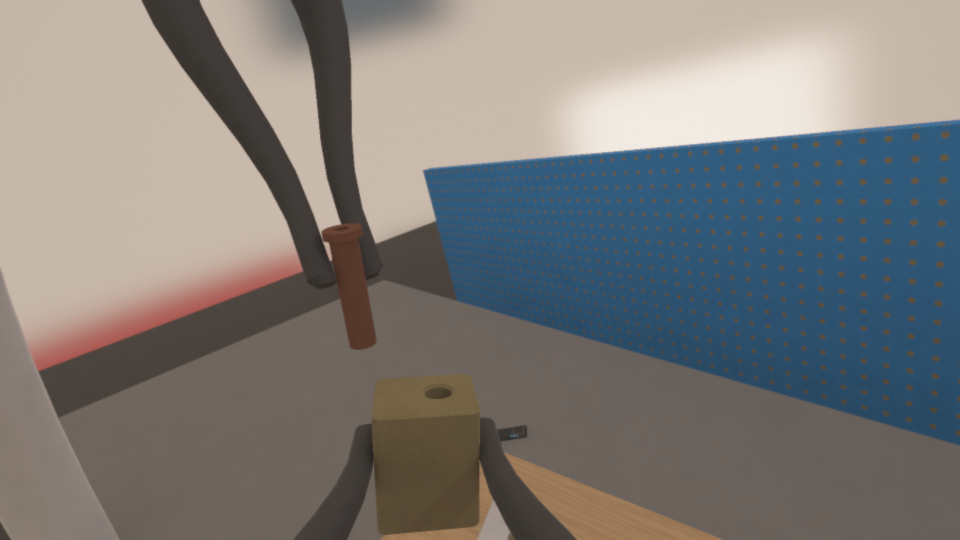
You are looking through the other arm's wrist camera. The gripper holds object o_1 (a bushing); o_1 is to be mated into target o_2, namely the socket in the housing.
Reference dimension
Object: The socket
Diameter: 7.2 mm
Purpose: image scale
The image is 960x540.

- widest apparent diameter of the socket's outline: 27 px
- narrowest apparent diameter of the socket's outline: 13 px
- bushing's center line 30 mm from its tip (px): [341, 231]
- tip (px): [363, 343]
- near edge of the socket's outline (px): [439, 397]
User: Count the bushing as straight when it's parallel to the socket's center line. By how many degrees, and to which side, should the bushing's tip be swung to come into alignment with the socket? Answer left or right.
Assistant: 6 degrees, left
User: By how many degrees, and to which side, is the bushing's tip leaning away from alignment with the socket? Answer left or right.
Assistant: 6 degrees, right
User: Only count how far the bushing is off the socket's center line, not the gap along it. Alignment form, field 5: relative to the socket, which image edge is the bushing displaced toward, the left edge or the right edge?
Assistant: Left edge
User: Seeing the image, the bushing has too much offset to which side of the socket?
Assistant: The left
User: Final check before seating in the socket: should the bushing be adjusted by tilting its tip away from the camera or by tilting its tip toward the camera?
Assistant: It should be adjusted by tilting its tip 5° toward the camera.
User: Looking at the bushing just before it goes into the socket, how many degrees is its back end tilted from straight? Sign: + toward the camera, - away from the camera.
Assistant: +5°
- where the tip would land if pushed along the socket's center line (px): [366, 394]
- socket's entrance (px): [438, 391]
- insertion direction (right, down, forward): [0.00, 0.97, 0.25]
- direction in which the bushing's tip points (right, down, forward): [0.09, 0.93, 0.35]
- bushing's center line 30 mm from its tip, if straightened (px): [356, 227]
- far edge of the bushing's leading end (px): [363, 337]
